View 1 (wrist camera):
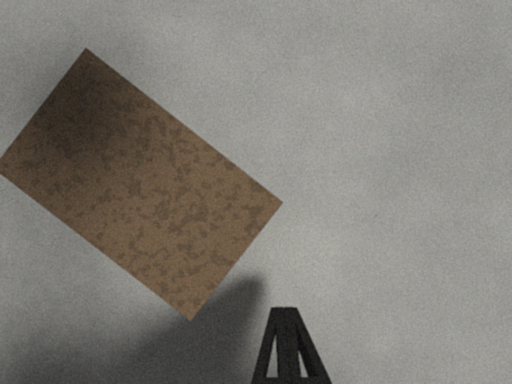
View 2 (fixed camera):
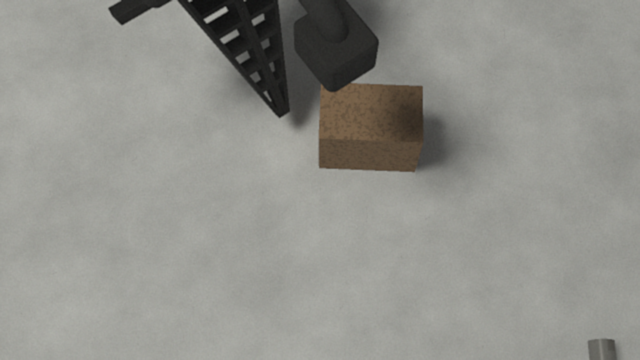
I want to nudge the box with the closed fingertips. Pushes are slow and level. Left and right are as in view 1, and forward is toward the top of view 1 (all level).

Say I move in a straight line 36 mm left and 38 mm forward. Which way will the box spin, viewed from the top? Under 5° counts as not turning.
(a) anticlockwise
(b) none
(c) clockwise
b
